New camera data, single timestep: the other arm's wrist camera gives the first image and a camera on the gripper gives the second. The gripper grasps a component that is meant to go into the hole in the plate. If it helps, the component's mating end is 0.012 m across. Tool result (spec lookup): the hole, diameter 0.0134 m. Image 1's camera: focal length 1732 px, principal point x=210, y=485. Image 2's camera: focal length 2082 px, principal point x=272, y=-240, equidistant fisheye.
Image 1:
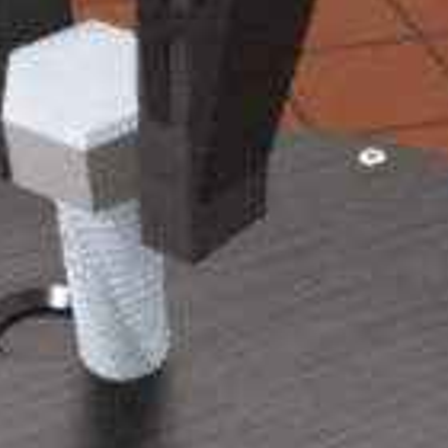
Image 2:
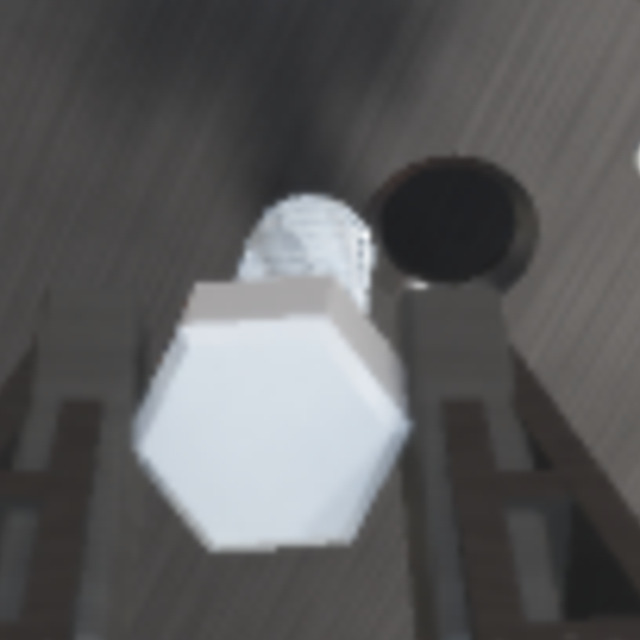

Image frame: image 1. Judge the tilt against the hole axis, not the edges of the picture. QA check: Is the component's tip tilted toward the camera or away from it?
The tip is tilted 12° away from the camera.
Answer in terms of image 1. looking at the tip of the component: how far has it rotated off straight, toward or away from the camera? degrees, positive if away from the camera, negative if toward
+12°
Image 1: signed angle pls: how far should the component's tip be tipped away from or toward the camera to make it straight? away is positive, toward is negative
-12°
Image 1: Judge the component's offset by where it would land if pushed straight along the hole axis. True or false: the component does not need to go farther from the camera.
False
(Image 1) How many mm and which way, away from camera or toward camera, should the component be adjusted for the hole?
8 mm away from the camera.
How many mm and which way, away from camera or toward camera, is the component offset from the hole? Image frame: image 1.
8 mm toward the camera.
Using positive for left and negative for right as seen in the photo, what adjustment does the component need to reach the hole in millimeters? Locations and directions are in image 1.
+10 mm
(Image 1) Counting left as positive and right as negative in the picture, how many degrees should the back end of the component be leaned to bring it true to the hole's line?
-4°
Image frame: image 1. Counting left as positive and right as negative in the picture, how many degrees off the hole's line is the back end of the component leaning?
4°
